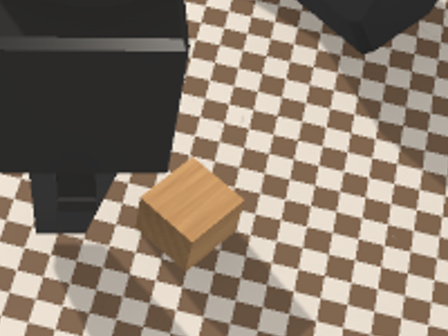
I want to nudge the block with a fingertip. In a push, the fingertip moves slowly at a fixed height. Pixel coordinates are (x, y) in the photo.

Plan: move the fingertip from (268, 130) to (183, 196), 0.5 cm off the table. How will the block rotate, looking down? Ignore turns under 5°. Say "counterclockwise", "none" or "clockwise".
counterclockwise
